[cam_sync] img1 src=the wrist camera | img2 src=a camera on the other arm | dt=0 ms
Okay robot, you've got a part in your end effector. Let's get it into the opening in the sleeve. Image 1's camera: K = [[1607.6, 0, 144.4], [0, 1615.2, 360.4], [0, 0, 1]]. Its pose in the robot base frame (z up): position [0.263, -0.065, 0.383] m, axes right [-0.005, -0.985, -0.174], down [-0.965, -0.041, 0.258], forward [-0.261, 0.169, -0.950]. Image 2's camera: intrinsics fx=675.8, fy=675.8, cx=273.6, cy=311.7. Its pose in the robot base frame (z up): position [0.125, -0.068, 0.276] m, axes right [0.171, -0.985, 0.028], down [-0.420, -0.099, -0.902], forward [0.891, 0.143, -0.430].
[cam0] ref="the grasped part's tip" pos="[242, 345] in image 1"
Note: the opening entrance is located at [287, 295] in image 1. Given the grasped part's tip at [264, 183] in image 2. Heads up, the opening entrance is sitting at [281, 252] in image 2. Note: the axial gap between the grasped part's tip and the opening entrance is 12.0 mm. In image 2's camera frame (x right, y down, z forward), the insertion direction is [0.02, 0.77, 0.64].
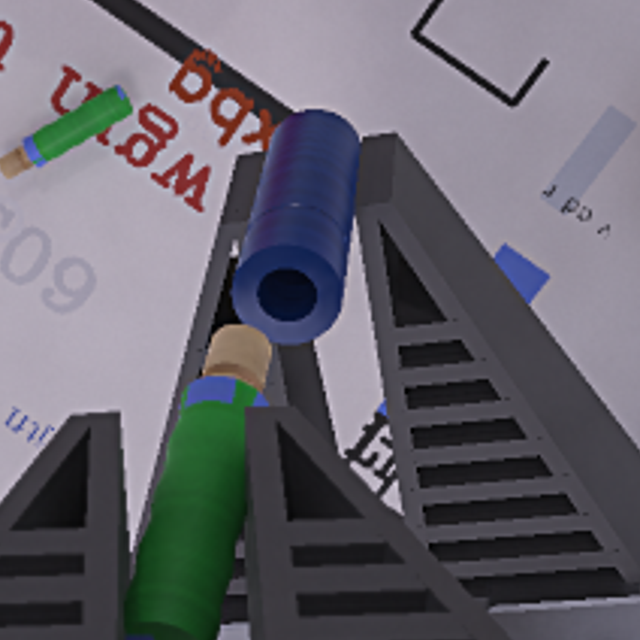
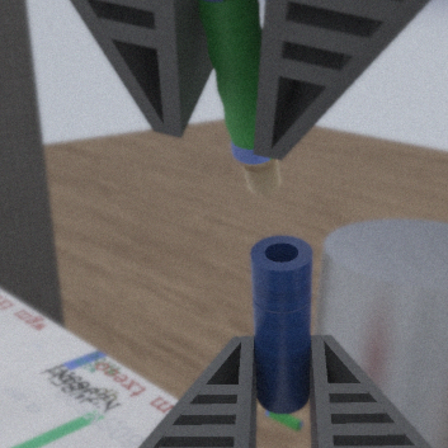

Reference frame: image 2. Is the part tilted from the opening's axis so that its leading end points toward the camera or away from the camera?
Away

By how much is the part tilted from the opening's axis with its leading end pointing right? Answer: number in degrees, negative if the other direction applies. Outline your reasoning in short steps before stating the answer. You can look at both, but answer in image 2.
Leading end at [264, 183]
20 mm back along its center line: [242, 74]
If it were straight, that would be at [260, 55]
The difference has a component of 18.1 px left
At about 7.34 px/mm, that's 18.1 / 7.34 = 2.5 mm
Its rear end leans asin(2.5 / 20) = 7° that way, so its leading end points right
=> 7

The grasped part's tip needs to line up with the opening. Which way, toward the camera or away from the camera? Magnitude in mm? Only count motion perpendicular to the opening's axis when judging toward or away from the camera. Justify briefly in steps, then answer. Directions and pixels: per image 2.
Image 2: leading end at [264, 183], opening at [281, 252]
Image 1: leading end at [242, 345], opening at [287, 295]
Let g be the gap along the axis, d the offset away from image 2's camera, and s the offset to the right in image 2
s ≈ -2.6 mm
In image 2 it looks 10.8 mm out along the axis: 0.82 g + 0.57 d + 0.01 s = 10.8
In image 1 it looks 5.0 mm out along the axis: 0.47 g - 0.83 d - 0.32 s = 5.0
Solving: g = 12.0 mm, d = 1.8 mm
=> Toward, 1.8 mm
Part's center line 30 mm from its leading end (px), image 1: [168, 625]
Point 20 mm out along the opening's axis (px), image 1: [264, 406]
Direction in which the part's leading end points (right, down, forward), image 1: [0.22, -0.70, 0.68]
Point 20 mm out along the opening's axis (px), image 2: [280, 141]
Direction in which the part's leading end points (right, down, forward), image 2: [0.14, 0.58, 0.80]
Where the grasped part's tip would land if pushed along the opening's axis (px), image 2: [266, 247]
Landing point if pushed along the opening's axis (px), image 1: [256, 282]

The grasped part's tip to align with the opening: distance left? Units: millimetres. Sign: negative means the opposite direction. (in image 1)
-3.0

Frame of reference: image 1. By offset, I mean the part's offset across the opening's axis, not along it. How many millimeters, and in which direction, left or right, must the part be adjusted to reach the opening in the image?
3.0 mm, right

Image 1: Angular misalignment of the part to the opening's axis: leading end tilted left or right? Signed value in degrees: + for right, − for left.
1

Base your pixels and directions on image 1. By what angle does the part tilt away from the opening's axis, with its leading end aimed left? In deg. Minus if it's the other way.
-1

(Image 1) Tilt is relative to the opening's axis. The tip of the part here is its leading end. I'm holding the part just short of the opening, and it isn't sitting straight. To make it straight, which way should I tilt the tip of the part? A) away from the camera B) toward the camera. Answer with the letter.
A

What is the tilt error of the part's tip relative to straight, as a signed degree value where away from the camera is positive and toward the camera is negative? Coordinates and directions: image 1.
-16°
